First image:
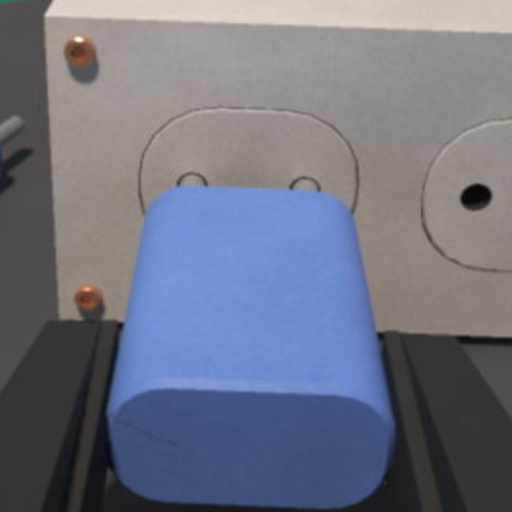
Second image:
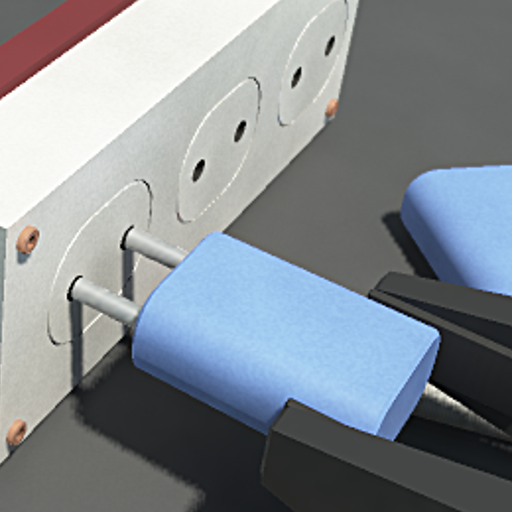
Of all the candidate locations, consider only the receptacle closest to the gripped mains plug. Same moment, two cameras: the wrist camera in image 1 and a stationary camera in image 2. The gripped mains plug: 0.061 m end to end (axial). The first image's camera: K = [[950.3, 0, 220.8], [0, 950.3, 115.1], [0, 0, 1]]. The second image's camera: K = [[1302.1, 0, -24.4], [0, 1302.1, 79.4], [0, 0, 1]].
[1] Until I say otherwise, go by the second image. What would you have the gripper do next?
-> It's lined up and straight, so guide it straight in.

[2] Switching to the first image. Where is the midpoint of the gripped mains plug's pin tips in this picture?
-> (248, 186)

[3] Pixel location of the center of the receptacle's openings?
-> (248, 188)

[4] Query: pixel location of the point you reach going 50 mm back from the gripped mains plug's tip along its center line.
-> (248, 385)

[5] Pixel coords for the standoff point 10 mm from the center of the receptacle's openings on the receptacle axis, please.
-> (248, 219)

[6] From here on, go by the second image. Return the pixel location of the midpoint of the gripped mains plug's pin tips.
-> (102, 260)

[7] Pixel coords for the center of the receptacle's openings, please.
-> (101, 262)

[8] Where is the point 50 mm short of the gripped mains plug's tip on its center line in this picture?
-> (344, 378)

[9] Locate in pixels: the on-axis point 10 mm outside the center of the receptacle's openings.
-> (146, 284)

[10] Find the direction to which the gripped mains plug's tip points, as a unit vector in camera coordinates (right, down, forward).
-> [-0.80, -0.34, 0.50]

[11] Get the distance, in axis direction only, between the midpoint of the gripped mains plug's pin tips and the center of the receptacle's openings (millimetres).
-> 0.2 mm

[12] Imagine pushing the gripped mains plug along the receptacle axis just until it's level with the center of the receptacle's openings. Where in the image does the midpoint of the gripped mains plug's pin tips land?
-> (102, 260)

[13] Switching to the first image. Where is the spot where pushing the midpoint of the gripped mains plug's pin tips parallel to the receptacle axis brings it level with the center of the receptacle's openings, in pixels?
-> (248, 186)
